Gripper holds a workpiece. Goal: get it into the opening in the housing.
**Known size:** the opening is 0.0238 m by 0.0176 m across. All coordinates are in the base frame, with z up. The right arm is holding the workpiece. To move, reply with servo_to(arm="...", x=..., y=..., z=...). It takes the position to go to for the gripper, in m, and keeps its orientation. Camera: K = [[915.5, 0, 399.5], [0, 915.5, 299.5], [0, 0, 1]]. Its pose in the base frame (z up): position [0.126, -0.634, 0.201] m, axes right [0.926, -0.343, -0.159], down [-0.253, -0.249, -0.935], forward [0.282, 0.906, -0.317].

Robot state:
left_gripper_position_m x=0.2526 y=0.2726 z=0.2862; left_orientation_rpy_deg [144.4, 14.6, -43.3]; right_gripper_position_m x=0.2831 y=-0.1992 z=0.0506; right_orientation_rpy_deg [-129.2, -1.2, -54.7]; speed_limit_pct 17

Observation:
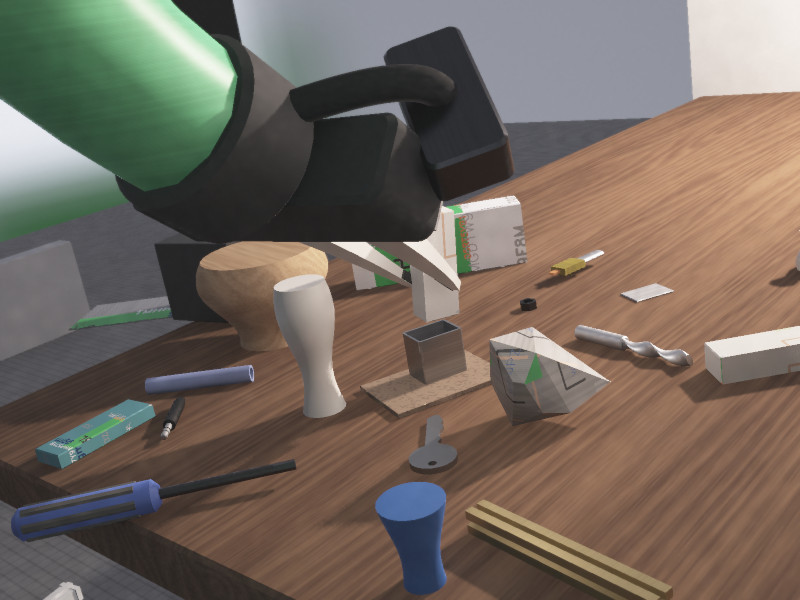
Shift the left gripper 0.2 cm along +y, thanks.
servo_to(arm="left", x=0.2526, y=0.2746, z=0.2862)
